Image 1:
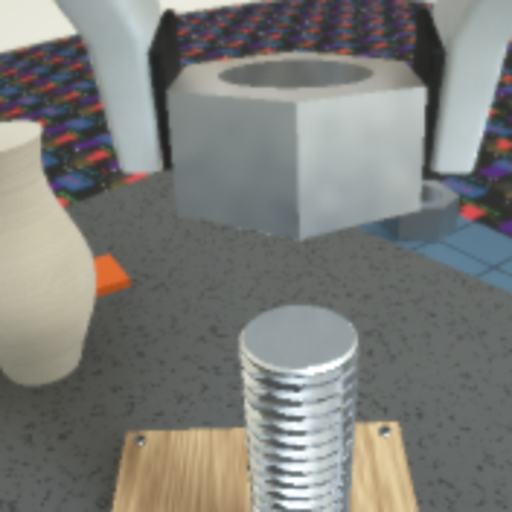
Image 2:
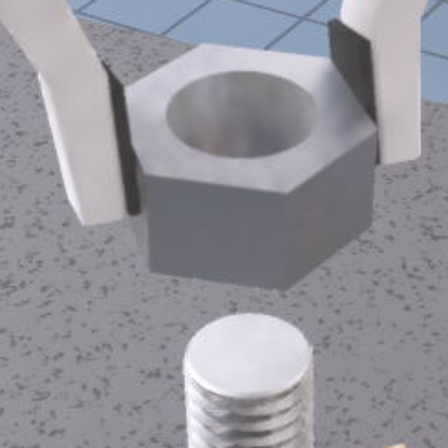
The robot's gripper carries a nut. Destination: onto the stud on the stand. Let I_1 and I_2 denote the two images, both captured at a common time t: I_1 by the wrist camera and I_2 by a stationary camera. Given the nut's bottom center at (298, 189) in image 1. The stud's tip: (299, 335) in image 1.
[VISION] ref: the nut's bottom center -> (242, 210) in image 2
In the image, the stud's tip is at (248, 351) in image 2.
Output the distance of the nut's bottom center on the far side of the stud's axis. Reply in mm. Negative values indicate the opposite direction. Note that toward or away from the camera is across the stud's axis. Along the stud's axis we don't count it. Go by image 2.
0.8
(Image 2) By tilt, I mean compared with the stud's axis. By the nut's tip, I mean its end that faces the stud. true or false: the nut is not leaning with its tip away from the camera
false
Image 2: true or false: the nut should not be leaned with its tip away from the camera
true
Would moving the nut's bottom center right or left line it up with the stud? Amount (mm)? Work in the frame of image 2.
Right, 0.3 mm
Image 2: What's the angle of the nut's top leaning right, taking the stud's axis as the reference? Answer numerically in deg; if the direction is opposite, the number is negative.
1
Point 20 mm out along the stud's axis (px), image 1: (298, 243)
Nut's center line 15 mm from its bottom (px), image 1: (296, 104)
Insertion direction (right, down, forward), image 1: [0.01, 0.80, 0.60]
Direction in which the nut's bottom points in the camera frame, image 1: [0.02, 0.83, 0.56]
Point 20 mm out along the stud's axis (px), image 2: (245, 264)
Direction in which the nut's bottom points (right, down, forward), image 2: [-0.01, 0.81, 0.58]
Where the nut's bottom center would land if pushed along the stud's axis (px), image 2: (246, 348)
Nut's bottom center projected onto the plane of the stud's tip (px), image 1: (299, 337)
